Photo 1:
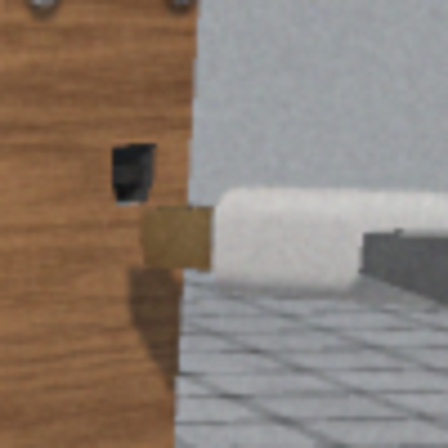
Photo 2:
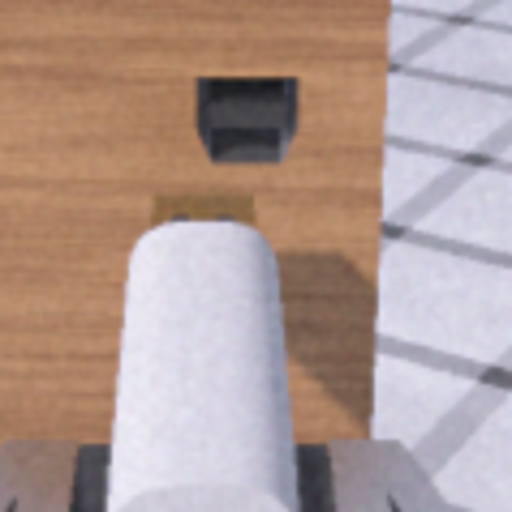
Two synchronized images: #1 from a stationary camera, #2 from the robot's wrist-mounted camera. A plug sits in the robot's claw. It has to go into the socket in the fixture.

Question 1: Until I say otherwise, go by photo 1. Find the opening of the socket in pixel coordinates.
(133, 174)
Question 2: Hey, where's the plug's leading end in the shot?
(159, 235)
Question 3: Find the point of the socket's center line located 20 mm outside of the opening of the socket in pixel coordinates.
(262, 185)
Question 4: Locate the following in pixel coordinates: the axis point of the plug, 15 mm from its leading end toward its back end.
(258, 240)
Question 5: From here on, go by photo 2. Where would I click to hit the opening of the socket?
(247, 120)
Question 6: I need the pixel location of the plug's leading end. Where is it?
(203, 235)
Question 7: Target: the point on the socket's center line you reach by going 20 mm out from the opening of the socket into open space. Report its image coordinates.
(253, 223)
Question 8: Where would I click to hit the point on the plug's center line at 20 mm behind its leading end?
(203, 347)
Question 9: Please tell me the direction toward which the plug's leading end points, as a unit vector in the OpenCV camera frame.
[0.00, -0.36, 0.93]
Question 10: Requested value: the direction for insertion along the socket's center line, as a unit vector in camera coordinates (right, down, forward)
[0.00, -0.40, 0.92]
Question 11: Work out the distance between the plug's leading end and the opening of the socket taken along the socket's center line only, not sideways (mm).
7.5
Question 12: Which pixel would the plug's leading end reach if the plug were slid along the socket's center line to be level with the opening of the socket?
(203, 196)
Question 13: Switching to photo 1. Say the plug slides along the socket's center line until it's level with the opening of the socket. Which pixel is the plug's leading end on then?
(112, 230)
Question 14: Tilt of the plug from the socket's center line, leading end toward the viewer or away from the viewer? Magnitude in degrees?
0 degrees
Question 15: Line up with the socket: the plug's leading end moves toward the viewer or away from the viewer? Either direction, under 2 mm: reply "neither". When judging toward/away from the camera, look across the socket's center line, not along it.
away
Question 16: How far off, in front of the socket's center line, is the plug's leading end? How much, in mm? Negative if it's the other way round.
2.7
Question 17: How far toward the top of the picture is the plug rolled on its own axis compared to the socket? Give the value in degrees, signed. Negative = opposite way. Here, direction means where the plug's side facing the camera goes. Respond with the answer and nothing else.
0
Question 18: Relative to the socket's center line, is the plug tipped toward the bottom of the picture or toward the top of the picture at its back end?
up
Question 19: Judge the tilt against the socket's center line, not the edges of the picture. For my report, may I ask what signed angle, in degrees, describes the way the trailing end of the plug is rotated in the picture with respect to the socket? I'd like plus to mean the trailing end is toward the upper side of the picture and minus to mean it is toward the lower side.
+2°
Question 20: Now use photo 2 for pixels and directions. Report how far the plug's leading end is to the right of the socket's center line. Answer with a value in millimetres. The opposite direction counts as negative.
-3.8
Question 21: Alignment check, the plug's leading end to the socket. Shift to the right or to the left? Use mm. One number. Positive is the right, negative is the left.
3.8
